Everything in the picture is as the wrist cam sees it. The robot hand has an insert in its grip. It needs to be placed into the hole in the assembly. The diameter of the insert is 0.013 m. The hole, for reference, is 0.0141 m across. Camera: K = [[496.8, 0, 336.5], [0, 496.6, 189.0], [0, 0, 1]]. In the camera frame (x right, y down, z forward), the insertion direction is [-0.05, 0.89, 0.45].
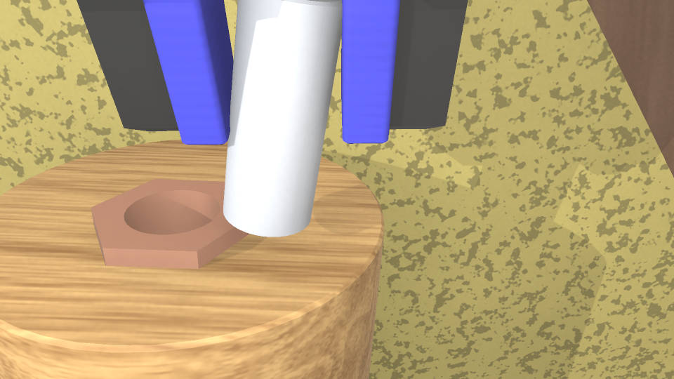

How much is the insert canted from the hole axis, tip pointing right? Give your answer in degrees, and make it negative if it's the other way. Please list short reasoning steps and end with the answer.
Tip at [267, 212]
20 mm back along its center line: [283, 81]
If it were straight, that would be at [265, 78]
The difference has a component of 16.9 px right
At about 7.67 px/mm, that's 16.9 / 7.67 = 2.2 mm
Its tail end leans asin(2.2 / 20) = 6° that way, so its tip points left
Final answer: -6
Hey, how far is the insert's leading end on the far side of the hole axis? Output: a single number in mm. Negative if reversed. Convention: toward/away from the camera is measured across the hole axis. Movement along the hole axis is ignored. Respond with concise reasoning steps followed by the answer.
Tip at [267, 212], hole at [173, 210]
Gap along the axis ≈ 1.9 mm
Pushed straight in, it lands at [267, 223]
Its miss has a component of 19.7 px towards the camera
Scale that way ≈ 3.23 px/mm
Offset = 19.7 / 3.23 = 6.1 mm
Final answer: -6.1
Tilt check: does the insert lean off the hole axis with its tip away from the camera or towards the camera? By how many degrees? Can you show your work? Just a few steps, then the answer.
Tip at [267, 212]
20 mm back along its center line: [283, 81]
If it were straight, that would be at [265, 78]
The difference has a component of 2.1 px towards the camera
At about 2.17 px/mm, that's 2.1 / 2.17 = 1.0 mm
Its tail end leans asin(1.0 / 20) = 3° that way, so its tip points away from the camera
Final answer: Away, 3°
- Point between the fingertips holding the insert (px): [288, 118]
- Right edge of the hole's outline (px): [220, 207]
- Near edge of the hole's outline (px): [170, 234]
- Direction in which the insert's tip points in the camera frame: [-0.17, 0.87, 0.46]
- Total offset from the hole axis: 15.2 mm
